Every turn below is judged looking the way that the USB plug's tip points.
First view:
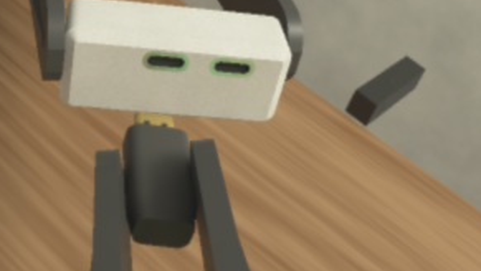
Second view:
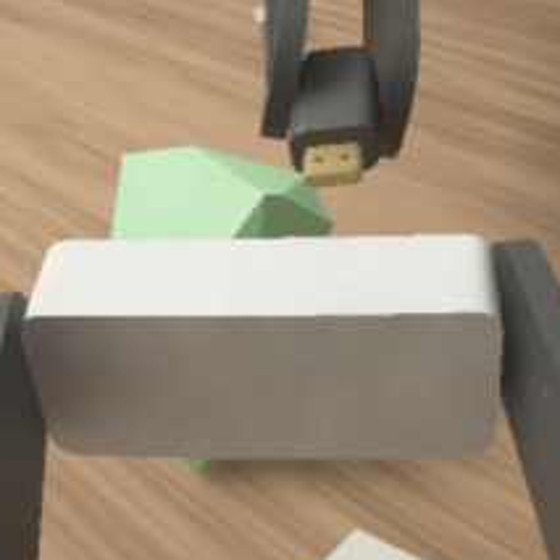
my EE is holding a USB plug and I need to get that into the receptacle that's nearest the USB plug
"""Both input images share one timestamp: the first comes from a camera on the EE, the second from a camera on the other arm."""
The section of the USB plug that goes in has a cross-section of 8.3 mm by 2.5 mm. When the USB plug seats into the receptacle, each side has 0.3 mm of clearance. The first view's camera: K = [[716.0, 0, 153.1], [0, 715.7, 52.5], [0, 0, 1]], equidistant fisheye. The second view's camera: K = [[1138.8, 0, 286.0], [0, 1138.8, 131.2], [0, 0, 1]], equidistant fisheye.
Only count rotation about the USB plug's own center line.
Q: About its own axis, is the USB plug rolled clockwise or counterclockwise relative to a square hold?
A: clockwise
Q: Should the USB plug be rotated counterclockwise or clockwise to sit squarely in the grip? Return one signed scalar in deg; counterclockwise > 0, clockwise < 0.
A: 18
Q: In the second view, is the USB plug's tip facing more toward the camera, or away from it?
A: toward
